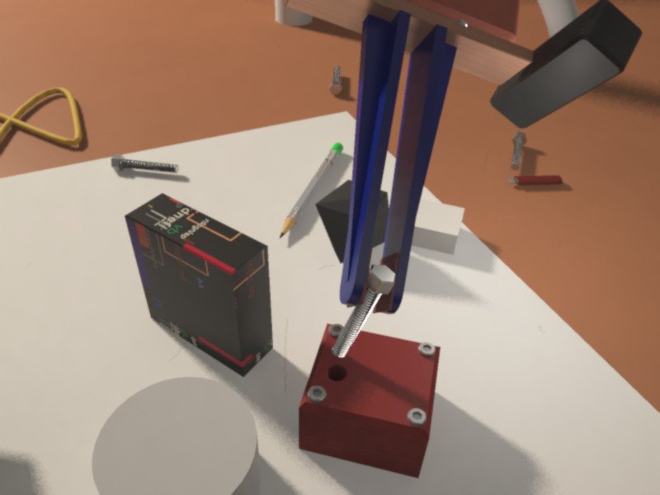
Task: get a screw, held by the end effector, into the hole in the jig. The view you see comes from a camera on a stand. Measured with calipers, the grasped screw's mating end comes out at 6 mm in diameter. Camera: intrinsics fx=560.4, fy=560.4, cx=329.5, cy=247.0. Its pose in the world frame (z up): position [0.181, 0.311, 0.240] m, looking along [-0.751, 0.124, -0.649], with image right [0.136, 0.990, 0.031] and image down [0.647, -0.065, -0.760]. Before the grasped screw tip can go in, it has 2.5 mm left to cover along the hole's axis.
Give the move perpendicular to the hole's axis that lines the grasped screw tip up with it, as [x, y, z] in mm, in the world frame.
[8.0, -1.8, 0.0]
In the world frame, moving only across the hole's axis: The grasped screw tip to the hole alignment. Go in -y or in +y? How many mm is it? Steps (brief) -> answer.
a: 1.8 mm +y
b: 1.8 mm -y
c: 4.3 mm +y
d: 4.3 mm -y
Move right ≈ -0.2 mm, along [0.20, 0.98, 0.00]
Move away from the camera ≈ -8.2 mm, along [-0.98, 0.20, 0.00]
y: -0.2 × 0.98 + -8.2 × 0.2 = -1.8 mm
=> b
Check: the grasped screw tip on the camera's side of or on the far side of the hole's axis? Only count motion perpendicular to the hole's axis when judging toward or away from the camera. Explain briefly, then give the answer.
Tip at (338, 351), hole at (336, 372)
Gap along the axis ≈ 2.5 mm
Pushed straight in, it lands at (338, 356)
Its miss has a component of 16.9 px away from the camera
Scale that way ≈ 2.07 px/mm
Offset = 16.9 / 2.07 = 8.2 mm
=> far side
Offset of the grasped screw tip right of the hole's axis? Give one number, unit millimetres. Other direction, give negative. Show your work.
Tip at (338, 351), hole at (336, 372)
Gap along the axis ≈ 2.5 mm
Pushed straight in, it lands at (338, 356)
Its miss has a component of 0.5 px right
Scale that way ≈ 2.57 px/mm
Offset = 0.5 / 2.57 = 0.2 mm
=> 0.2
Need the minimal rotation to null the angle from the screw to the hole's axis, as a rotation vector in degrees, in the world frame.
[19, 0, 0]
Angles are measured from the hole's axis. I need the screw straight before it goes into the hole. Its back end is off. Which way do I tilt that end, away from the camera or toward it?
Toward the camera.
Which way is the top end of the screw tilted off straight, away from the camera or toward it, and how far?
Away from the camera, 4 degrees
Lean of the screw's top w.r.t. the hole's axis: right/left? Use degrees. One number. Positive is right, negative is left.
19
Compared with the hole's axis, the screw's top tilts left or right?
right
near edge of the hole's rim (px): (336, 380)
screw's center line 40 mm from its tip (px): (379, 280)
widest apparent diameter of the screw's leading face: 15 px
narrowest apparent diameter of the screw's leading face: 10 px
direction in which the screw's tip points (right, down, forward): [-0.35, 0.74, 0.57]
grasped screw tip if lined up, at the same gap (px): (336, 368)
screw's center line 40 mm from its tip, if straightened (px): (343, 278)
